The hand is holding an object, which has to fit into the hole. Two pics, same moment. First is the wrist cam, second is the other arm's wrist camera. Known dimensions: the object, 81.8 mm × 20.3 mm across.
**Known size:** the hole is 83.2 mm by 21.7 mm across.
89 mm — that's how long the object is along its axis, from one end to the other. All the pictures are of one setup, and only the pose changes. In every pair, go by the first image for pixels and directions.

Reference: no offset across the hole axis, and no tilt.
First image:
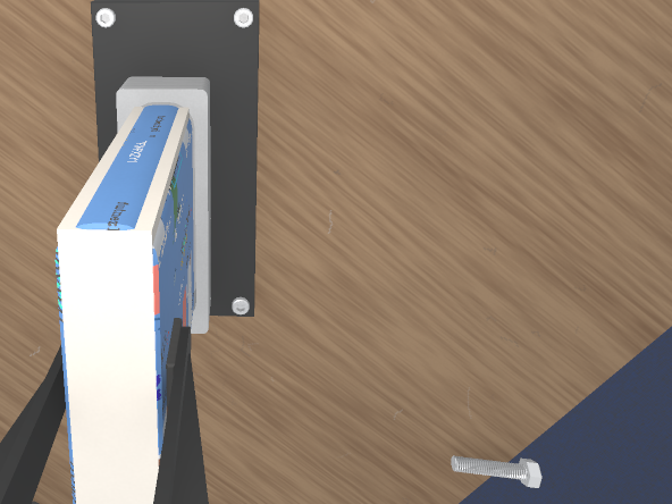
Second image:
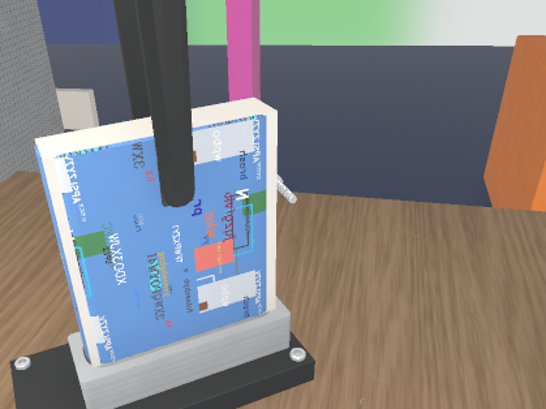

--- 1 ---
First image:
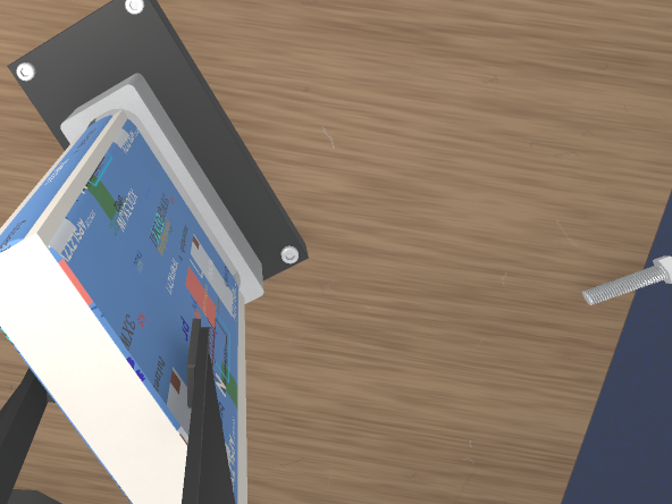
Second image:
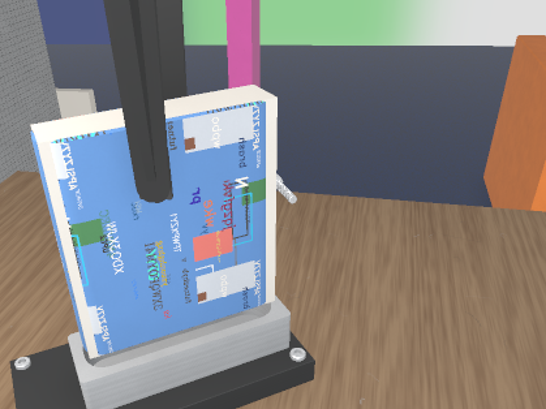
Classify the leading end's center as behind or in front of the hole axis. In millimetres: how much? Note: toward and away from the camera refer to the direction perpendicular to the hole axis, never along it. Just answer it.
0 mm
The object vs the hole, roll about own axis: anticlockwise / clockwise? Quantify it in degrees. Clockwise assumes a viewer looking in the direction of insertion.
0°
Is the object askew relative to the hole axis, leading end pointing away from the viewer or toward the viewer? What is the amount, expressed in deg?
0°
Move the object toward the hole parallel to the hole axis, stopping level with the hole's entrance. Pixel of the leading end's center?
(164, 211)

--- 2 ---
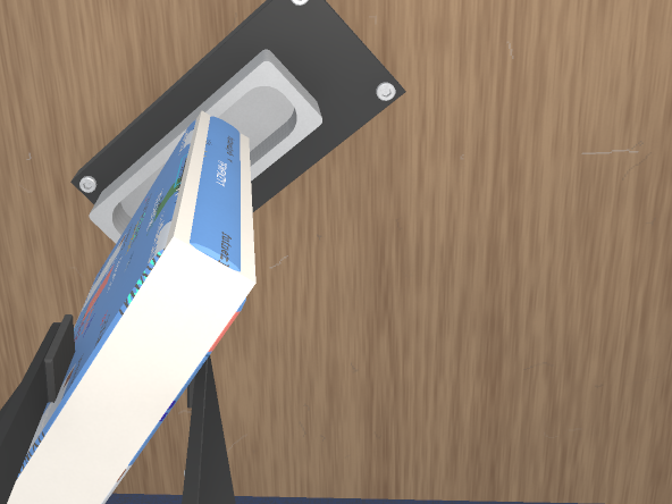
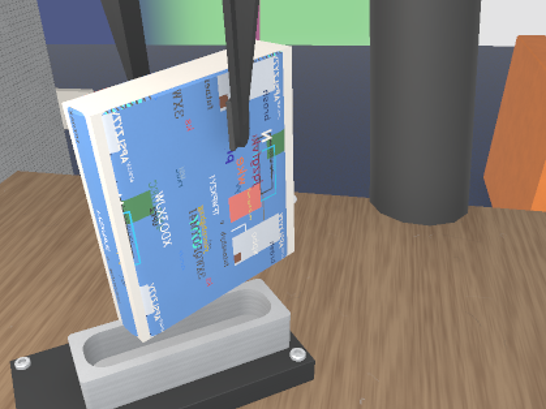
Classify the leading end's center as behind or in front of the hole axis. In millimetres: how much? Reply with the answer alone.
13 mm behind
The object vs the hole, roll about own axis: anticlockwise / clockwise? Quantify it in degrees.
16° anticlockwise
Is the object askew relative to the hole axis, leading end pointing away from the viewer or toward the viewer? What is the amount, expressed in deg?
3° away
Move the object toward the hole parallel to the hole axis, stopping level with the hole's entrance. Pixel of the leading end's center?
(172, 197)

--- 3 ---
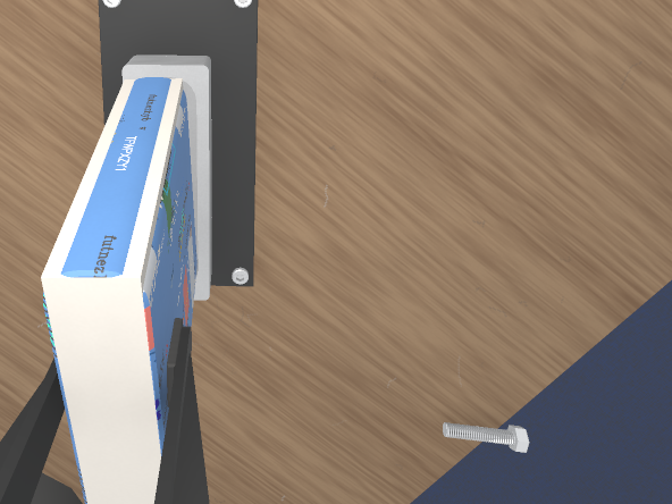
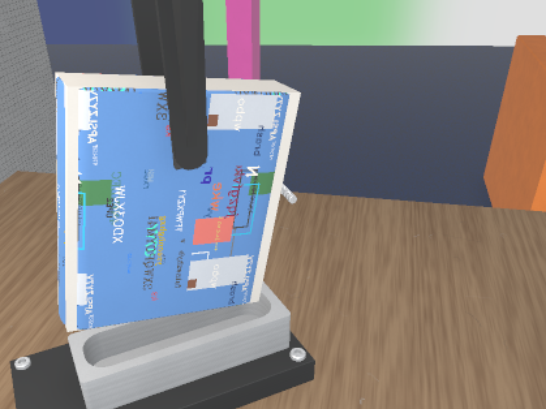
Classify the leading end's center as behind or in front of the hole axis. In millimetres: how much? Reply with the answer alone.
7 mm in front
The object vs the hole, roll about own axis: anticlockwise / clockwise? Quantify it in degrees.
2° anticlockwise
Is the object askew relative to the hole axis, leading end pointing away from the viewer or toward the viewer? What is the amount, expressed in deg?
11° toward
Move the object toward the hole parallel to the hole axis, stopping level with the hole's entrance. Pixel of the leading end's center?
(167, 170)
